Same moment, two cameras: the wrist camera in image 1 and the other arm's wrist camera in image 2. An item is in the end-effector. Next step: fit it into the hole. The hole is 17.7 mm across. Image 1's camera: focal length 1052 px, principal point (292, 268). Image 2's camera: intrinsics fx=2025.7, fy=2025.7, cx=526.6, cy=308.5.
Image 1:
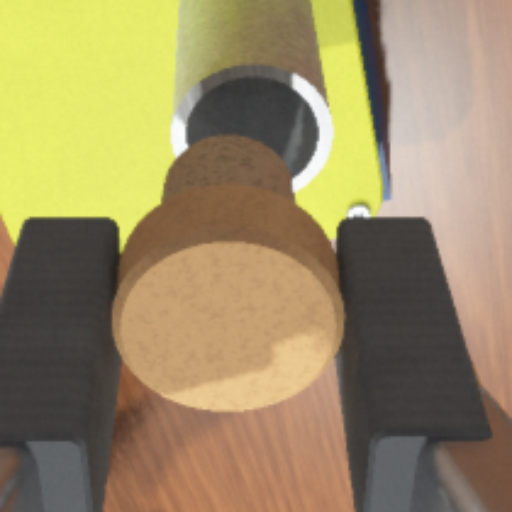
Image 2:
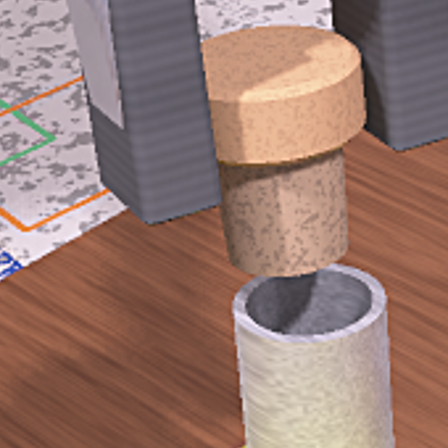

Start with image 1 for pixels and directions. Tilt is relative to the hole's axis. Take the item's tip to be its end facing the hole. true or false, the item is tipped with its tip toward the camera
false
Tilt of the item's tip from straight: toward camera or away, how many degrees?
Away, 4°
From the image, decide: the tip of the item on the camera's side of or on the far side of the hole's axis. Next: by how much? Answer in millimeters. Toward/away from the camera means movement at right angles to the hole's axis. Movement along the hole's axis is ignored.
far side, 2 mm
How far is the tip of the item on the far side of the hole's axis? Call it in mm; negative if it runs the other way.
2
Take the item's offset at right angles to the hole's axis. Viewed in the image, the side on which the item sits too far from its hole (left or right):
Left
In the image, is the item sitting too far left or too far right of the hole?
Left
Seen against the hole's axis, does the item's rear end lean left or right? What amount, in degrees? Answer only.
0 degrees
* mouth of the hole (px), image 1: (252, 136)
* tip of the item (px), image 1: (228, 193)
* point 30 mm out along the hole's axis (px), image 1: (260, 281)
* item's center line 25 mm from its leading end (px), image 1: (228, 315)
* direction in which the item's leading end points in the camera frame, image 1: [-0.05, -0.58, 0.82]
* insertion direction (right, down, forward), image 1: [-0.06, -0.63, 0.78]
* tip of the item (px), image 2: (288, 248)
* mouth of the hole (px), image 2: (309, 301)
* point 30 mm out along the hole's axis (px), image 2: (294, 106)
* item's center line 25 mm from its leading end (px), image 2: (267, 76)
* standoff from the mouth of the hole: 10 mm
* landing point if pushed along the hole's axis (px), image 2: (293, 313)
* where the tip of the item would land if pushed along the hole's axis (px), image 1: (227, 148)
